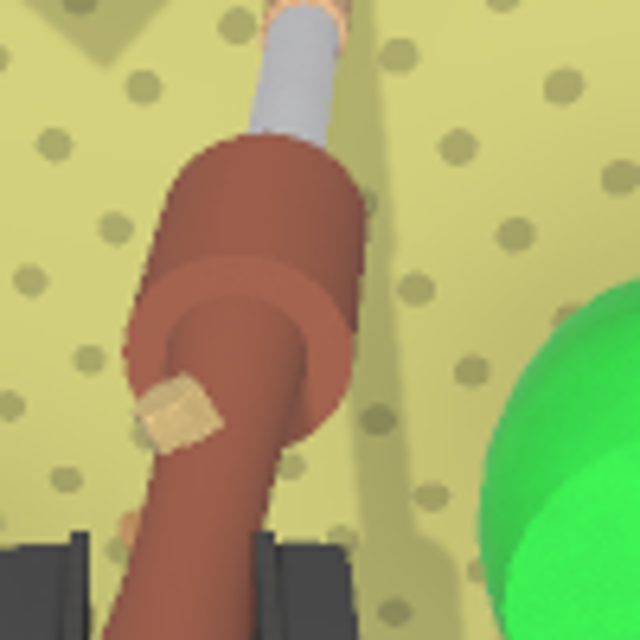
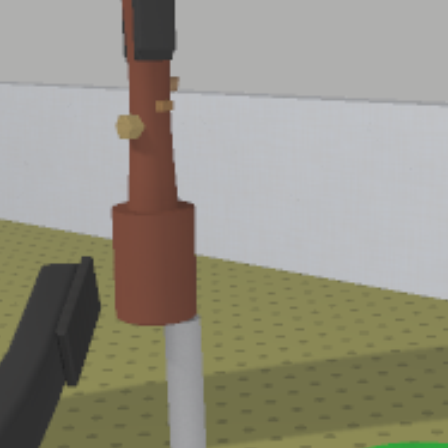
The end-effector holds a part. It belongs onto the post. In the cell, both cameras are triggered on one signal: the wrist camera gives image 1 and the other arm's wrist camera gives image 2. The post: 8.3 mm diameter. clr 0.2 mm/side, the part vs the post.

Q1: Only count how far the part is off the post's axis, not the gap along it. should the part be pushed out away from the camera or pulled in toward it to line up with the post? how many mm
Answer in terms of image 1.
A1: pushed out away from the camera, 5.8 mm
